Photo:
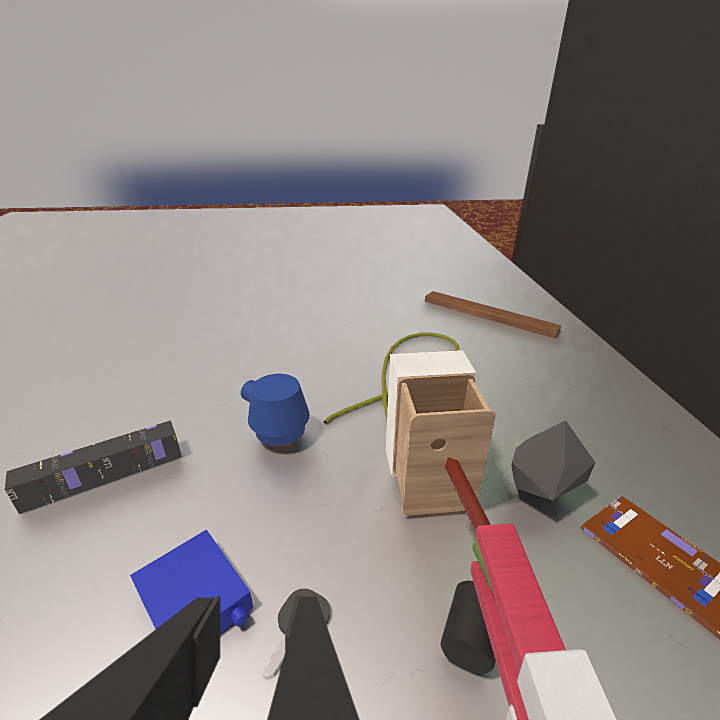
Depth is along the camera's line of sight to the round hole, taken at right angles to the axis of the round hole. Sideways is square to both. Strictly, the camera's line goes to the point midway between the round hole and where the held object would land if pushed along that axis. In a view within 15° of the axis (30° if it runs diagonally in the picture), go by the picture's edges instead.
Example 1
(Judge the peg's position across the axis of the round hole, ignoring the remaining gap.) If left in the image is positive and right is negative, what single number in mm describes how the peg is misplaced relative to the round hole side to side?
-2.9 mm
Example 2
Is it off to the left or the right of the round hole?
right
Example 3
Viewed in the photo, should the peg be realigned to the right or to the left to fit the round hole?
Left
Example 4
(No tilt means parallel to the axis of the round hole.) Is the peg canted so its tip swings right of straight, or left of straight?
Left
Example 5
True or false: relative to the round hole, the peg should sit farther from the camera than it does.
False
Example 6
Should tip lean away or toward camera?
away
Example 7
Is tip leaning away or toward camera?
toward
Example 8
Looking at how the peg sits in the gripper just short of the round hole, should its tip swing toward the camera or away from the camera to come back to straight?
Its tip should swing 2° away from the camera.
